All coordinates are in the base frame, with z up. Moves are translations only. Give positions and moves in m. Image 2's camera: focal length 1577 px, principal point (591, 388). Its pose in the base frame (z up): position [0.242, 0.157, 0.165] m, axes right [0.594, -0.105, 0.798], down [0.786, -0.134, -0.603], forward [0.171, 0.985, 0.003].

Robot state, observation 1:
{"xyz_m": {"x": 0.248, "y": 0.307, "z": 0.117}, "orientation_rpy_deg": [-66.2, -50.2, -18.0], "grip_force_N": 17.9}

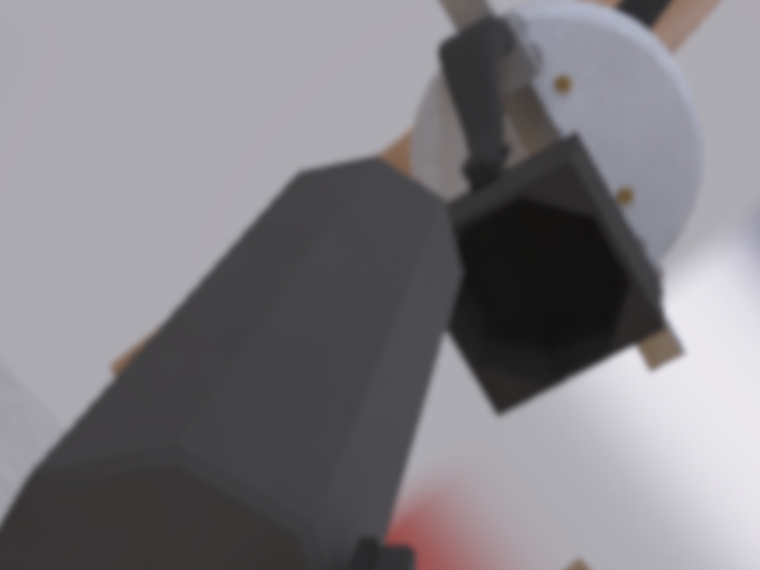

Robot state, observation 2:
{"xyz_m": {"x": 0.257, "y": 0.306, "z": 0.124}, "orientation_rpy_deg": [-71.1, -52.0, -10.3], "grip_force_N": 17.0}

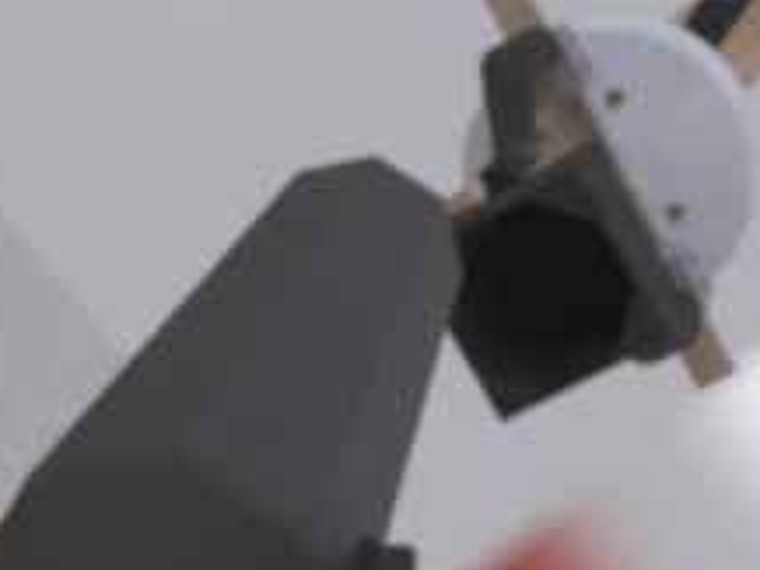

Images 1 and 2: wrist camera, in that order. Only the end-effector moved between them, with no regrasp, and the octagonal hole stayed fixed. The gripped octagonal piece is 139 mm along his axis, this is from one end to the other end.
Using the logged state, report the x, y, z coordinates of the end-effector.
{"x": 0.257, "y": 0.306, "z": 0.124}
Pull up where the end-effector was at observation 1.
{"x": 0.248, "y": 0.307, "z": 0.117}
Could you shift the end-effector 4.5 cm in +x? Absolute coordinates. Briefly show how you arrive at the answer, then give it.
Now at {"x": 0.257, "y": 0.306, "z": 0.124}
Move by {"x": 0.045, "y": 0.000, "z": 0.000}
x: 0.257 + 0.045 = 0.302
y: 0.306 + 0.000 = 0.306
z: 0.124 + 0.000 = 0.124
=> {"x": 0.302, "y": 0.306, "z": 0.124}
